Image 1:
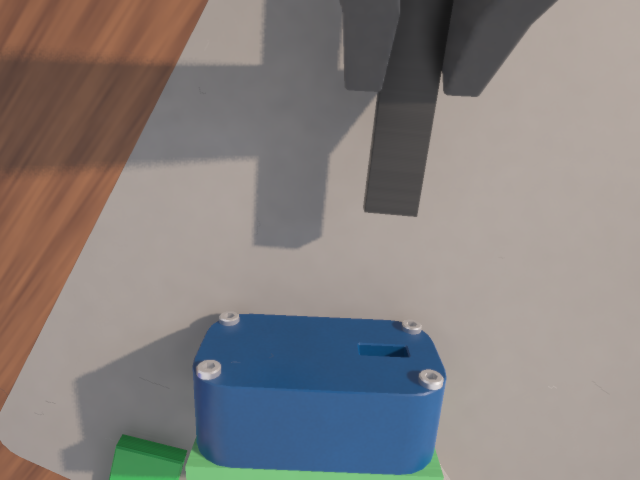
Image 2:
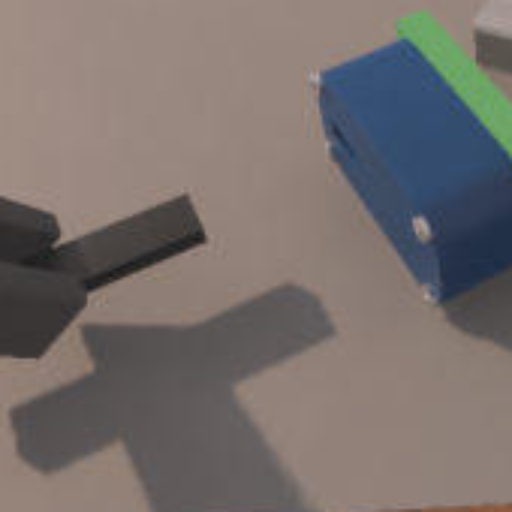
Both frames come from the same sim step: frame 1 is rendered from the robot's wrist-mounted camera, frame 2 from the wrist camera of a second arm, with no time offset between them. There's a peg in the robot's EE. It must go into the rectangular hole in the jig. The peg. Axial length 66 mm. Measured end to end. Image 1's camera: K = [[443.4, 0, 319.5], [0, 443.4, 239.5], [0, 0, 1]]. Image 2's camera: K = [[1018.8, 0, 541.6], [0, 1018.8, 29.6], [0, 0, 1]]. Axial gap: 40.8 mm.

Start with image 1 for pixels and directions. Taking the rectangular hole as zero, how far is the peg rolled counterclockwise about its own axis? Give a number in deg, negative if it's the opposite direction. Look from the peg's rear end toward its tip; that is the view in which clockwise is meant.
0

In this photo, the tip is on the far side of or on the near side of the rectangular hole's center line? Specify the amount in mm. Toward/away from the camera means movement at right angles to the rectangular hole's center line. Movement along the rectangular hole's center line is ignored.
0.5 mm to the near side

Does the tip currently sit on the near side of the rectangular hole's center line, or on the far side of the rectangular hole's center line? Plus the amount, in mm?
0.5 mm to the near side
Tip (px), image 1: (389, 212)
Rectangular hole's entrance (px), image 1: (383, 349)
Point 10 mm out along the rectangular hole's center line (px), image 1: (387, 318)
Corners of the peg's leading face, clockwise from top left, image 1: (362, 207), (413, 211), (417, 217), (364, 212)
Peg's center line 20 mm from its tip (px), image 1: (401, 131)
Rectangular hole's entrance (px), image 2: (344, 143)
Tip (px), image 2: (197, 217)
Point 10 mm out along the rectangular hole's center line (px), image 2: (309, 159)
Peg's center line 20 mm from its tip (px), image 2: (114, 251)
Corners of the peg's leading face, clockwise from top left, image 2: (187, 192), (203, 229), (208, 242), (191, 205)
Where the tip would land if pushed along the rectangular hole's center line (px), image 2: (348, 149)
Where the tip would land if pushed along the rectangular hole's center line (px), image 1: (375, 349)
